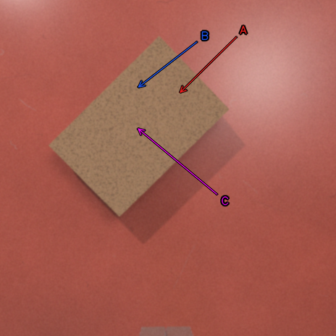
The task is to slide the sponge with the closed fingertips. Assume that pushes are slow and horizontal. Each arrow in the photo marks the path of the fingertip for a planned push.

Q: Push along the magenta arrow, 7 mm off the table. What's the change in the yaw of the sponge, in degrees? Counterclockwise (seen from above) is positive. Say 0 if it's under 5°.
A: 0
